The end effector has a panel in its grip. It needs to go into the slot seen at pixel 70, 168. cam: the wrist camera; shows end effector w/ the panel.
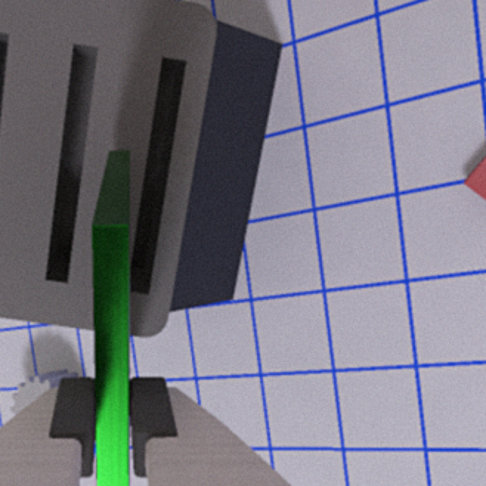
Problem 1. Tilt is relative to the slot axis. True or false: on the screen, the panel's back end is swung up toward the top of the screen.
False
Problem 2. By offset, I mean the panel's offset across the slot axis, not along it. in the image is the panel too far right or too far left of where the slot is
too far right
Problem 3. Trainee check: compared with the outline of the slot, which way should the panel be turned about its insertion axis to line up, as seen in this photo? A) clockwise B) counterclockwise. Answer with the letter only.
A
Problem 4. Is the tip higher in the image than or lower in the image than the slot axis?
lower
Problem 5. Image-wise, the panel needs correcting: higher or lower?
Higher
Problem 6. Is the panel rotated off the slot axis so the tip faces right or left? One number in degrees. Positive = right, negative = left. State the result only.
1
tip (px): (120, 266)
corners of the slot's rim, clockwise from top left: (73, 43), (98, 47), (67, 283), (45, 280)
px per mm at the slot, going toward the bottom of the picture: 3.7
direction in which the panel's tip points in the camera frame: [0.03, -0.36, 0.93]
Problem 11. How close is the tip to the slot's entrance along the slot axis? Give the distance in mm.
Hard to tell when looking along the axis: probably 2 to 25 mm. A look from the side would help.
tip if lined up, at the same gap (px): (69, 170)
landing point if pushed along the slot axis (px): (120, 262)
